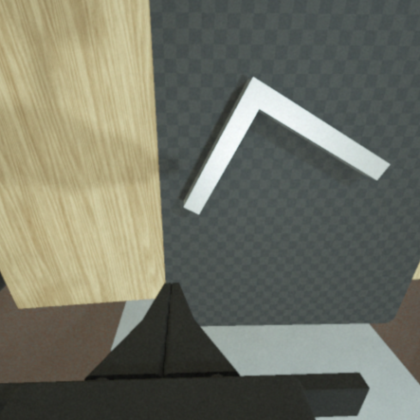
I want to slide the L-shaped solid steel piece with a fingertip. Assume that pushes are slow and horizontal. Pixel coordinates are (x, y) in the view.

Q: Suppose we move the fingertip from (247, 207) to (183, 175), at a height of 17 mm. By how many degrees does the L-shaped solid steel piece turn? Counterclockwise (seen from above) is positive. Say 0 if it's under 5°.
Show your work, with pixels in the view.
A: In the view, it goes mostly left.
The center of mass is at (273, 143).
The push's line passes below the center of mass.
Pushing left, below the center of mass, turns it clockwise.
Answer: -19
